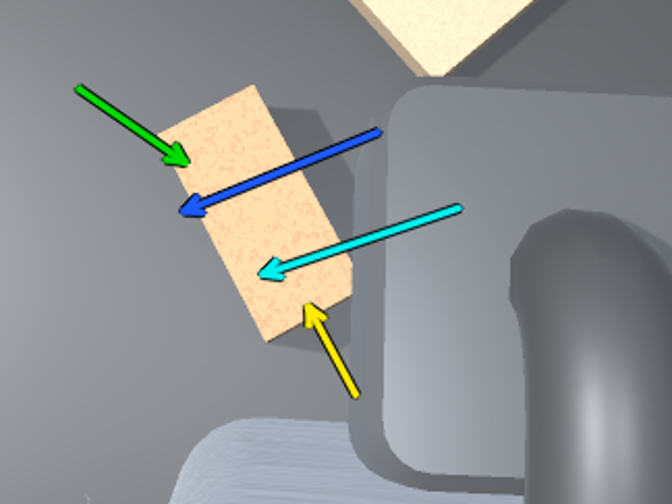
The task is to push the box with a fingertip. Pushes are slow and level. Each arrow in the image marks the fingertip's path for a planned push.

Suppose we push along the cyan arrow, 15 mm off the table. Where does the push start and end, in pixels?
From (458, 208) to (263, 274)

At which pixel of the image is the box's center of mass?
(260, 215)

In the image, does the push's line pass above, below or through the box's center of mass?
Below it

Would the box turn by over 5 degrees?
Yes.
